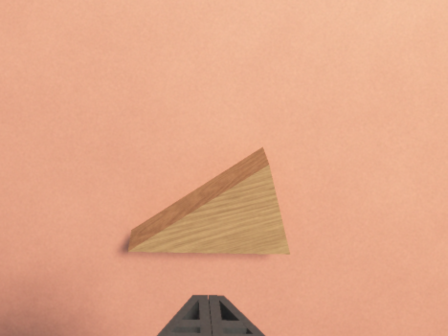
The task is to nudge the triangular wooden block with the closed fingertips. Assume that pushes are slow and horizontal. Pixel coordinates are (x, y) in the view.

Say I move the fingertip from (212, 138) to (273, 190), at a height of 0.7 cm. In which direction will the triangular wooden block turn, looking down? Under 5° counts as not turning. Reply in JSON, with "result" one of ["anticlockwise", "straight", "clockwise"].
{"result": "clockwise"}
